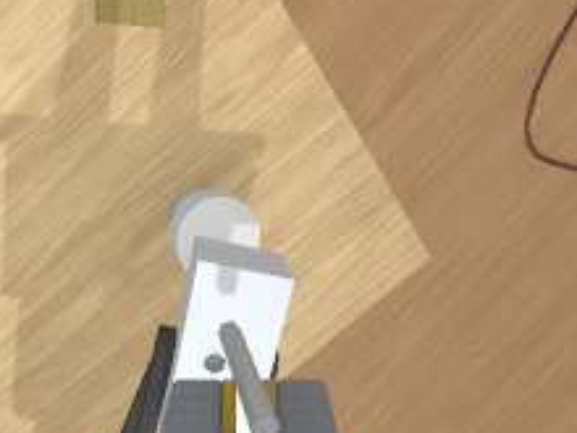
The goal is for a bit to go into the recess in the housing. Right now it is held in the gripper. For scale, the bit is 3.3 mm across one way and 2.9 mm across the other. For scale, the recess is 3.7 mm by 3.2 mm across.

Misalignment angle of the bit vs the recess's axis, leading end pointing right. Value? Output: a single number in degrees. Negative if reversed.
-3

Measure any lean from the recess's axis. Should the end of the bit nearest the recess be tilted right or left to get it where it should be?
right

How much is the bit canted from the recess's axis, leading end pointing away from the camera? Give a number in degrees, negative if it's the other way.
-1

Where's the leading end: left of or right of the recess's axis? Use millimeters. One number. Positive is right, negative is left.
3

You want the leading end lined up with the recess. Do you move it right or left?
Left

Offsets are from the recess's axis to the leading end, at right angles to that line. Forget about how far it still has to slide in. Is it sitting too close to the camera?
Yes

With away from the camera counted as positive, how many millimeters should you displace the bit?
7 mm

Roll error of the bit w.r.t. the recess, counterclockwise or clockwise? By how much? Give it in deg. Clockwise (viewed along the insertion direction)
Can't tell exactly from this view: probably between 26 deg clockwise and 6 deg counterclockwise. A closer look or another angle would help.

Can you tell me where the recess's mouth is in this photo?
(214,363)

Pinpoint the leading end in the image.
(228,330)

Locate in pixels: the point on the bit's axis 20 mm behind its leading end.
(249,384)

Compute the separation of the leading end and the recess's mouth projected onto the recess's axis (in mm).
7

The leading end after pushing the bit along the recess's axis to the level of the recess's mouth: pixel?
(225,316)

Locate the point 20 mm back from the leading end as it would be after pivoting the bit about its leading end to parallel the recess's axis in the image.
(240,385)
